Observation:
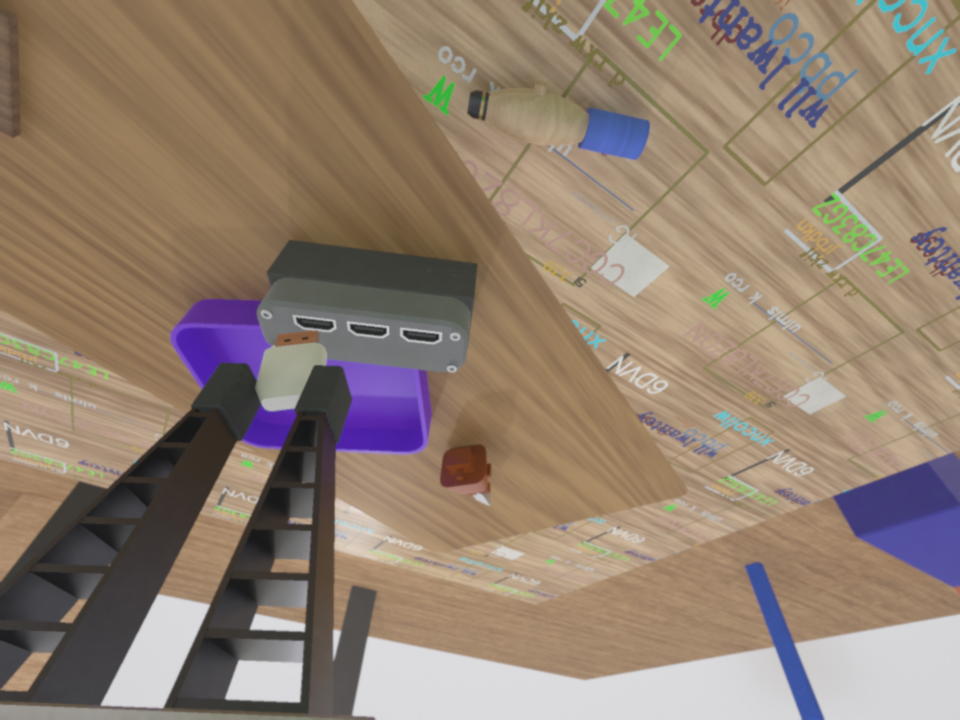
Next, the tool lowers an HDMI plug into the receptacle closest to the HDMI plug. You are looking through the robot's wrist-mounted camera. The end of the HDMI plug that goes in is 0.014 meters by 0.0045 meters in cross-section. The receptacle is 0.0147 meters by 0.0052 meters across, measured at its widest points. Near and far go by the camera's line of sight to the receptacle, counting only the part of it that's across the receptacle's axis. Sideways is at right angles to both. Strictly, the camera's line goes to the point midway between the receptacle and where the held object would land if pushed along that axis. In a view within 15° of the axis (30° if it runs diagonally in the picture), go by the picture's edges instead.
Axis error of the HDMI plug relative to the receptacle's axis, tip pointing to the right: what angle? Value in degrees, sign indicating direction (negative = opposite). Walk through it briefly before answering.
Tip at [299, 336]
30 mm back along its center line: [287, 398]
If it were straight, that would be at [267, 398]
The difference has a component of 18.0 px to the right
At about 3.36 px/mm, that's 18.0 / 3.36 = 5.4 mm
Its rear end leans asin(5.4 / 30) = 10° that way, so its tip points to the left
Answer: -10
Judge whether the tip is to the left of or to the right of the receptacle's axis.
Left
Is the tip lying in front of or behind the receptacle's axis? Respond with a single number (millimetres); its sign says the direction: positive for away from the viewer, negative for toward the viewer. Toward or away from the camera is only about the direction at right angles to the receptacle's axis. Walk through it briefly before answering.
Tip at [299, 336], receptacle at [315, 324]
Gap along the axis ≈ 11.8 mm
Pushed straight in, it lands at [310, 315]
Its miss has a component of 5.3 px toward the viewer
Scale that way ≈ 1.8 px/mm
Offset = 5.3 / 1.8 = 2.9 mm
Answer: -2.9
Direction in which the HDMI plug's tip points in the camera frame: [-0.16, -0.70, 0.69]
